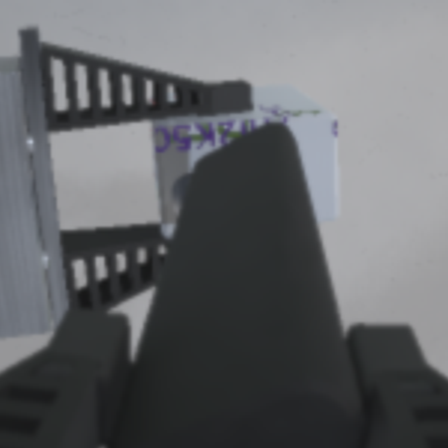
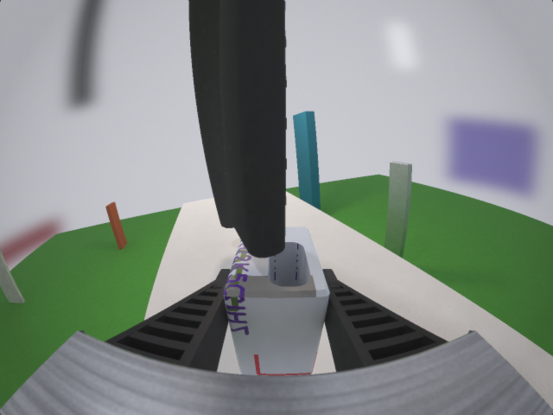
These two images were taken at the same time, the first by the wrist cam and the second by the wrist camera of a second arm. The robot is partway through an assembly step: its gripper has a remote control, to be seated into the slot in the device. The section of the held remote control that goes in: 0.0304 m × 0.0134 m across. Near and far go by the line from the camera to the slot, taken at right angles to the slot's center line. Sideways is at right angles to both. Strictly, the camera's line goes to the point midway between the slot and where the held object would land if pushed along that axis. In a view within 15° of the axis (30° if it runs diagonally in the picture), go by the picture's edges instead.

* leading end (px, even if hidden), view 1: (245, 159)
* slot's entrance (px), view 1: (225, 194)
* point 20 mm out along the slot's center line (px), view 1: (235, 215)
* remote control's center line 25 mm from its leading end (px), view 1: (243, 184)
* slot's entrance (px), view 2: (288, 260)
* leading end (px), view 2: (256, 234)
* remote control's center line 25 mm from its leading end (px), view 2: (252, 171)
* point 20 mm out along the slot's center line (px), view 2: (289, 210)
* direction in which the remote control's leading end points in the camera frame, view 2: [0.01, 0.89, 0.46]
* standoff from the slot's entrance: 8 mm
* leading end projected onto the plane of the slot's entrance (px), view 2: (256, 253)
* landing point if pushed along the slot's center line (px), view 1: (240, 152)

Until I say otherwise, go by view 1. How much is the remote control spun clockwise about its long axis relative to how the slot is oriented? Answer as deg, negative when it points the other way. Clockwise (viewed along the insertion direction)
-26

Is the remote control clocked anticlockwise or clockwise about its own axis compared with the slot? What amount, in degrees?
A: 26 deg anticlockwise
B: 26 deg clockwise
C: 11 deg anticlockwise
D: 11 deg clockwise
A

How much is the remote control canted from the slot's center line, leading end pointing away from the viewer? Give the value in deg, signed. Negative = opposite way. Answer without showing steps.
4

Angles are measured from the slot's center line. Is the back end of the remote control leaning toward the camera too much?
Yes

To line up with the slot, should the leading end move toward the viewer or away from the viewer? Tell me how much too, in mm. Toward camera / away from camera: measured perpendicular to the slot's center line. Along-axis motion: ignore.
9 mm away

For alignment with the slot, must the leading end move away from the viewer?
yes

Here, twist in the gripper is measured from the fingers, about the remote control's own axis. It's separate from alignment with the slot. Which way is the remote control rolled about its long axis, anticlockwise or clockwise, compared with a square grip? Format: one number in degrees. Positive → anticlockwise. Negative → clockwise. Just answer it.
31
